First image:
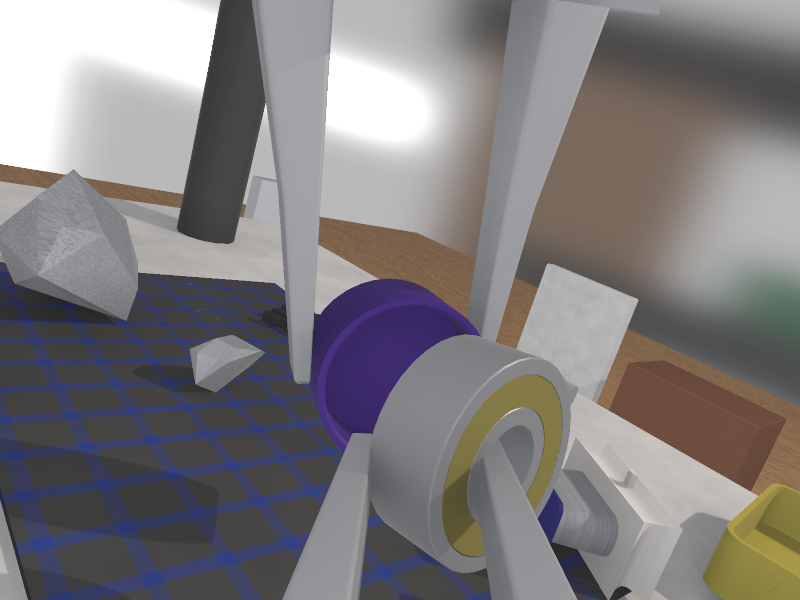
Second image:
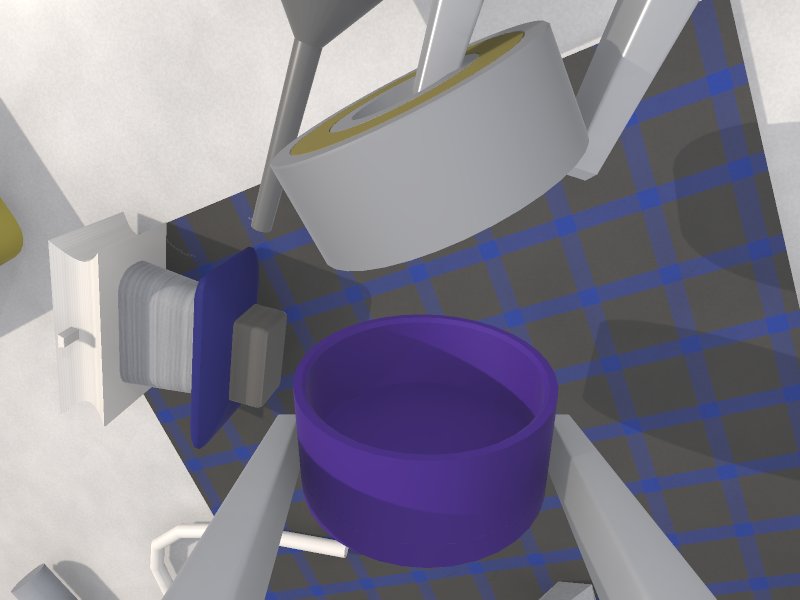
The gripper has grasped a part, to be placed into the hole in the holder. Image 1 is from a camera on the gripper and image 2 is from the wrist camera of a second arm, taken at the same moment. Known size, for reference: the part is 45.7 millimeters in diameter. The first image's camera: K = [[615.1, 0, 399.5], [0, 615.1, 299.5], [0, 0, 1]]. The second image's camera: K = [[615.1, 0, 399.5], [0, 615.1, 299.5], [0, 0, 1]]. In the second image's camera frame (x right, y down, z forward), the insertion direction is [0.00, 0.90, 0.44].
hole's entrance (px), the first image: [406, 386]
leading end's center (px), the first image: [446, 434]
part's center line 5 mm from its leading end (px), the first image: [463, 442]
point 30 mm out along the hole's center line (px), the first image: [444, 435]
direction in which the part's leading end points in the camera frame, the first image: [-0.68, -0.23, 0.70]
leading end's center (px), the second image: [448, 191]
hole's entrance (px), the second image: [424, 373]
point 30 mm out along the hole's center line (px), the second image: [427, 227]
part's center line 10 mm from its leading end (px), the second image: [422, 135]
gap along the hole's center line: 37.7 mm
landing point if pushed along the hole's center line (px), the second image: [441, 387]
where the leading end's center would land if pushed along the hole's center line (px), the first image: [397, 371]
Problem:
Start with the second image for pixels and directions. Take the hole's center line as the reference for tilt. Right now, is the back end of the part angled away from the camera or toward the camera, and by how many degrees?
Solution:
Toward the camera, 2 degrees
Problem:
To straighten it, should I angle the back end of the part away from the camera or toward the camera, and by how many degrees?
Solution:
Away from the camera, 2 degrees
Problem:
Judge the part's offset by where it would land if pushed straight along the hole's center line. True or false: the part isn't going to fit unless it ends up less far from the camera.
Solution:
False
